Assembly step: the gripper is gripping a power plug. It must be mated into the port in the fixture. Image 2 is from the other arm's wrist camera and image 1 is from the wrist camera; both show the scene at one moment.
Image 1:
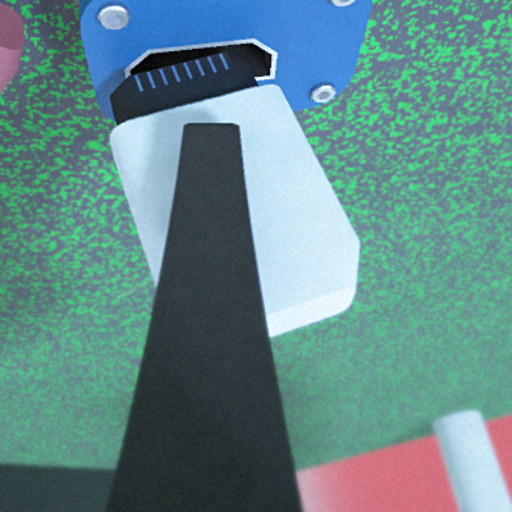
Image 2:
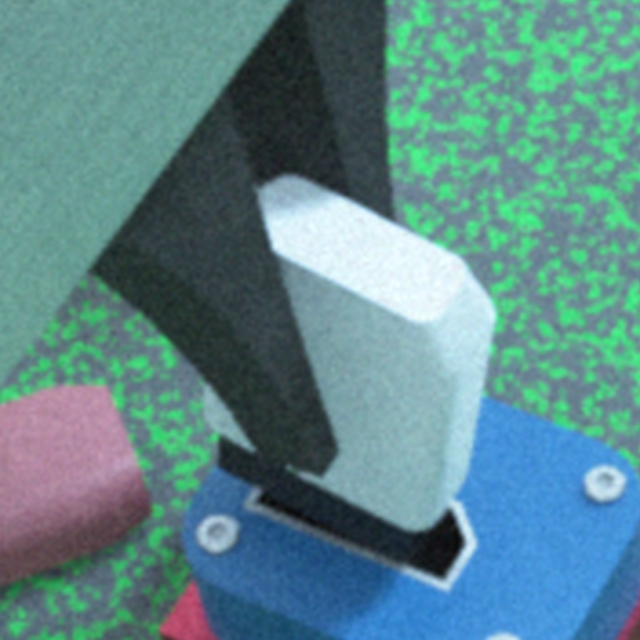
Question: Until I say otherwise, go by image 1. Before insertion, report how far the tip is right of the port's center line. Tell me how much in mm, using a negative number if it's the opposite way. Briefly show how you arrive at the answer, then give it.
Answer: Tip at (179, 80), port at (202, 66)
Gap along the axis ≈ 2.2 mm
Pushed straight in, it lands at (177, 70)
Its miss has a component of 24.9 px left
Scale that way ≈ 5.91 px/mm
Offset = 24.9 / 5.91 = 4.2 mm
Answer: -4.2

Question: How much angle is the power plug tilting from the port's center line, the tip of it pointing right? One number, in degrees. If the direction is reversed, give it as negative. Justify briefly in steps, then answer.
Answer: Tip at (179, 80)
30 mm back along its center line: (240, 227)
If it were straight, that would be at (205, 238)
The difference has a component of 36.8 px right
At about 6.84 px/mm, that's 36.8 / 6.84 = 5.4 mm
Its rear end leans asin(5.4 / 30) = 10° that way, so its tip points left
Answer: -10

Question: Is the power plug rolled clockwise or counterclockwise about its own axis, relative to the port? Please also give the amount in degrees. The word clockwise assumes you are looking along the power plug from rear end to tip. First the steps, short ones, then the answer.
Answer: Across its tip, its midline runs from (109, 98) to (245, 63)
Matched to the port, that would run from (109, 98) to (245, 63)
So it's rolled about 0°
Answer: 0°
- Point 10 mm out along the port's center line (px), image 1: (210, 112)
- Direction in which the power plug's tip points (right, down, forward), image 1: [-0.35, -0.81, 0.48]
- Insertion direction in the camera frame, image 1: [-0.17, -0.86, 0.48]
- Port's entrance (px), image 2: (367, 511)
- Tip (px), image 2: (331, 489)
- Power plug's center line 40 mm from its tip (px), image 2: (352, 281)
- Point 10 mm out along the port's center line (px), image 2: (357, 460)
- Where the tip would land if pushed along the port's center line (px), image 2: (333, 500)

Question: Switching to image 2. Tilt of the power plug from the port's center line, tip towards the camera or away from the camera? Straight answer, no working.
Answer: Away

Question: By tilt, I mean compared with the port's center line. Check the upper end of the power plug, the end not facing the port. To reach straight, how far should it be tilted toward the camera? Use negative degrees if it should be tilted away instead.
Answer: -5°
